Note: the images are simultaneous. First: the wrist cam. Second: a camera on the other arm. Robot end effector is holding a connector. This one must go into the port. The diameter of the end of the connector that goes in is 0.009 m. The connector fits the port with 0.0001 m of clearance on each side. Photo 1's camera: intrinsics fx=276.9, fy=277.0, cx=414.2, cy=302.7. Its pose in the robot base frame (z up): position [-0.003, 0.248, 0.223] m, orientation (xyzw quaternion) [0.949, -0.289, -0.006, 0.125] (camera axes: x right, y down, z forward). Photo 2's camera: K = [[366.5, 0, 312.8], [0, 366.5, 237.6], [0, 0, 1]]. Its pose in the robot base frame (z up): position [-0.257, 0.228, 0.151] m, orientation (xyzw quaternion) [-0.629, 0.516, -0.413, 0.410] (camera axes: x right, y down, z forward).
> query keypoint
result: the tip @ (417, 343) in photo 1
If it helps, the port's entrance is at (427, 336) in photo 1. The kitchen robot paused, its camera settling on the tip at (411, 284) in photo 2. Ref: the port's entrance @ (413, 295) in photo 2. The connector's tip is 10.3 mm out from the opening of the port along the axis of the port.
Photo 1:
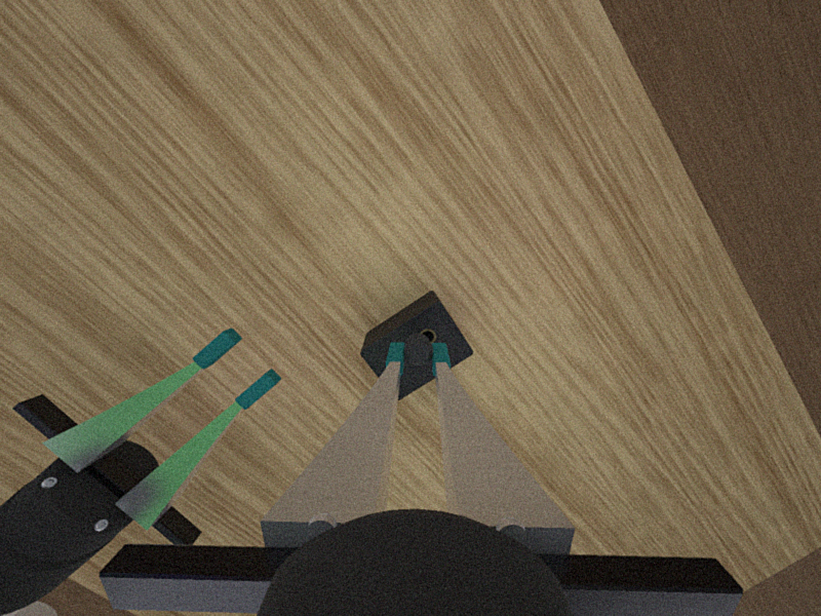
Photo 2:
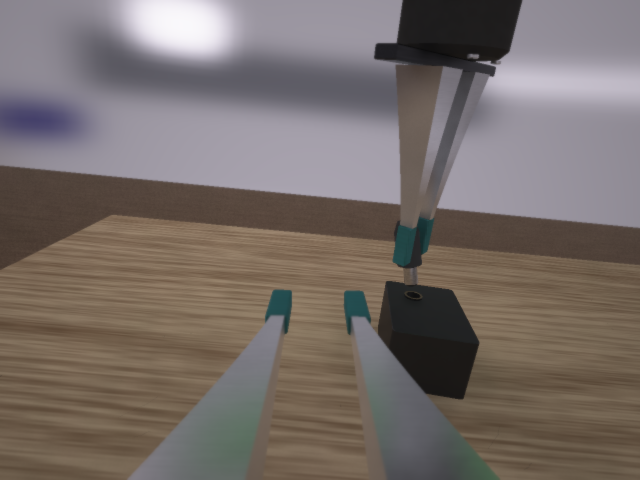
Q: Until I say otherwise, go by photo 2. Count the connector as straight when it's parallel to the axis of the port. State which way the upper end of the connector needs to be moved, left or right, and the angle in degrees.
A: Right, 16 degrees

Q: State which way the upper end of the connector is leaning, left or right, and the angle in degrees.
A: Left, 16 degrees

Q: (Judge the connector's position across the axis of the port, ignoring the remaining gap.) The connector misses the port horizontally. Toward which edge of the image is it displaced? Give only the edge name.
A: left

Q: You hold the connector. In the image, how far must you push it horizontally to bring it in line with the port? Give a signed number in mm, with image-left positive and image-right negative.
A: -3 mm

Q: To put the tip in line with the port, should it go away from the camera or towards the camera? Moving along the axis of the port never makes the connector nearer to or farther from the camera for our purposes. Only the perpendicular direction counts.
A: Away

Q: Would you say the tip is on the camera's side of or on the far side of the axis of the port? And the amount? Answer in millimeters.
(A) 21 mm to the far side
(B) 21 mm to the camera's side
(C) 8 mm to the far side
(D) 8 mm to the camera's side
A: D
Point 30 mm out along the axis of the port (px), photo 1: (432, 354)
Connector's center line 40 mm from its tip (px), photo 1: (419, 352)
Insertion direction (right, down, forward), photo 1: [-0.06, -0.24, 0.97]
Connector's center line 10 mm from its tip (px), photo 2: (410, 270)
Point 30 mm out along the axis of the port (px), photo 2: (421, 254)
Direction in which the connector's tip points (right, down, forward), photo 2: [0.14, 0.97, 0.19]
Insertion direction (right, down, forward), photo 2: [-0.10, 0.94, 0.32]
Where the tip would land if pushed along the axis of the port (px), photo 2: (408, 298)
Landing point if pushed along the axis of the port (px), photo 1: (416, 337)
